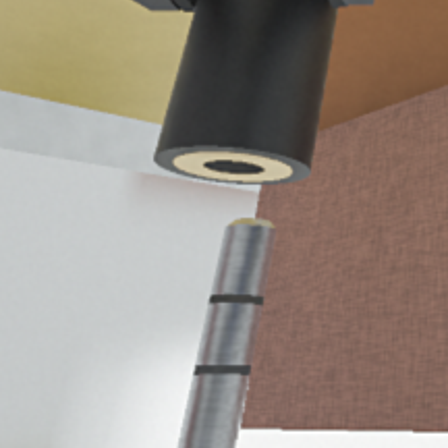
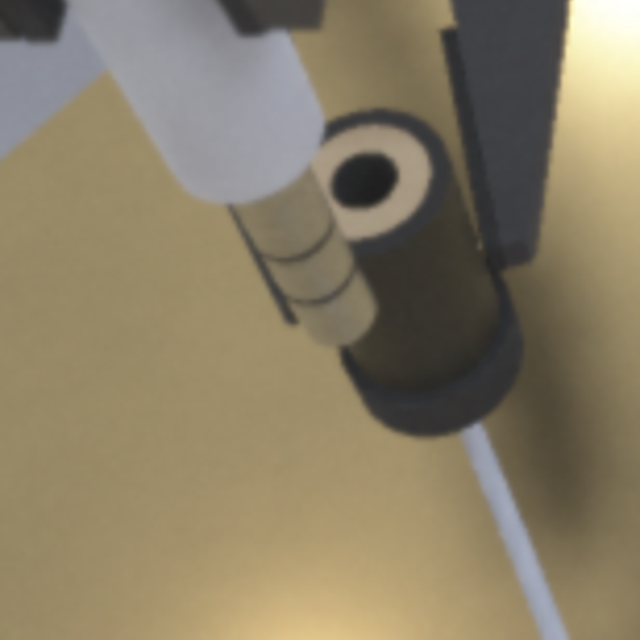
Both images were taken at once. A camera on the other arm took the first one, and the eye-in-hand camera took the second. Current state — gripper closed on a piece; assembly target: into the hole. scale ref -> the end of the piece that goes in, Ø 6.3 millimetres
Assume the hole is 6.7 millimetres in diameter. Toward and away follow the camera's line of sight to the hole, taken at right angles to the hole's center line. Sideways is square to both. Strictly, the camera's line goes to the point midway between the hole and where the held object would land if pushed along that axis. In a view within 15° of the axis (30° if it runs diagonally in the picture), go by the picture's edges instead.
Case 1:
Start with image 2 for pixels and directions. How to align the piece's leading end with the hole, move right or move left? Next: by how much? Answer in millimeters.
Right, 7.0 mm
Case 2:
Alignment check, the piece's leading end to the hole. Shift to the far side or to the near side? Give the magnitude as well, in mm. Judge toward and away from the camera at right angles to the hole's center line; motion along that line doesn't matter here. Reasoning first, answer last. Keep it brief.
Image 2: tip at (342, 318), hole at (364, 180)
Image 1: tip at (252, 221), hole at (234, 167)
Let g be the gap along the axis, d the offset away from image 2's camera, and s the offset to the right in image 2
s ≈ -7.0 mm
In image 2 it looks -10.5 mm out along the axis: 0.56 g + 0.83 d + 0.03 s = -10.5
In image 1 it looks 6.5 mm out along the axis: 0.97 g - 0.18 d - 0.15 s = 6.5
Solving: g = 2.9 mm, d = -14.4 mm
So: Far side, 14.4 mm
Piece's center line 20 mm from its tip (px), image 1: (216, 399)
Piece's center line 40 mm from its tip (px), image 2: (206, 59)
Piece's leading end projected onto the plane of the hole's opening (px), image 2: (349, 333)
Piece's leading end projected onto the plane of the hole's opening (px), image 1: (257, 198)
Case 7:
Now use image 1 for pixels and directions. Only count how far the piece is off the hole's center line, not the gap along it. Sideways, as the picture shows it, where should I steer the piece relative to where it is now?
Further left
